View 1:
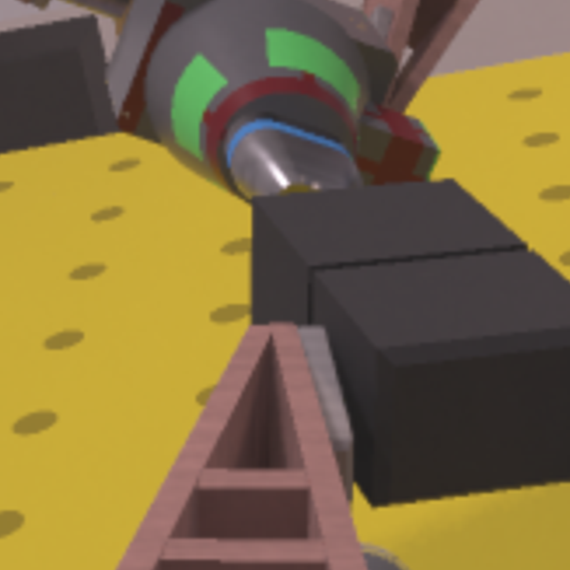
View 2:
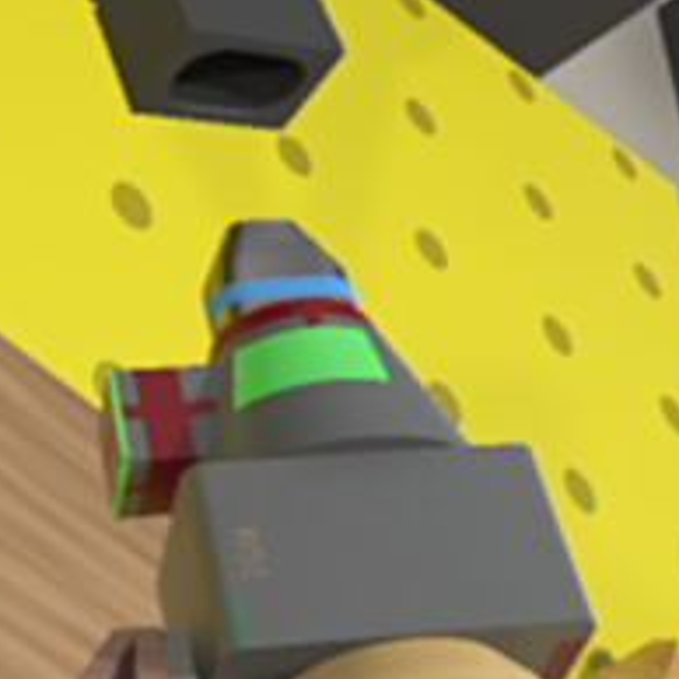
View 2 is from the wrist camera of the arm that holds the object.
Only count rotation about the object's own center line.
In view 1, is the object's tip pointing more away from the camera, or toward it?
Toward

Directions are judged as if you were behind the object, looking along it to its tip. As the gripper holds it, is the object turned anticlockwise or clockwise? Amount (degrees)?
6° clockwise

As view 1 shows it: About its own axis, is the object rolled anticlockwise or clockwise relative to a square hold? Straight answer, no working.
Anticlockwise
